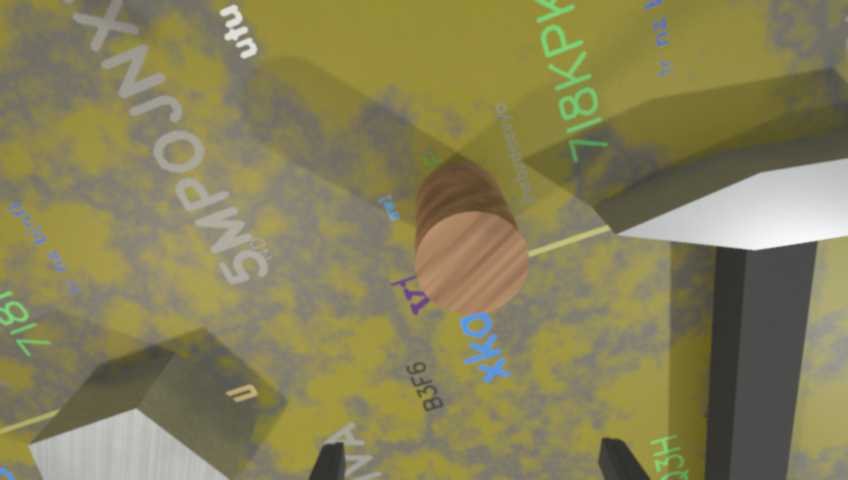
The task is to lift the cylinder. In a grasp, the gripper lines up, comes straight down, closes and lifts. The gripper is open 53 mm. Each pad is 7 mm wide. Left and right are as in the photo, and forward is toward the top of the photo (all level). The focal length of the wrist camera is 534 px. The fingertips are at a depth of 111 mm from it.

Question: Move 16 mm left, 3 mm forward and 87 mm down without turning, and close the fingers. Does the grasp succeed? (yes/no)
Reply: no

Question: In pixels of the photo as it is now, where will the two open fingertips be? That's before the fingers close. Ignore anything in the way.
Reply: (330, 260) and (478, 258)

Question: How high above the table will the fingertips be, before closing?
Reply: 19 mm

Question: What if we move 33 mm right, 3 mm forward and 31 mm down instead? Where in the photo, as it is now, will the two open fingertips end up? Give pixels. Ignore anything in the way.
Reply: (487, 352) and (690, 349)

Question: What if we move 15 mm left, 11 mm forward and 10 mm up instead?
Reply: (253, 451) and (542, 446)
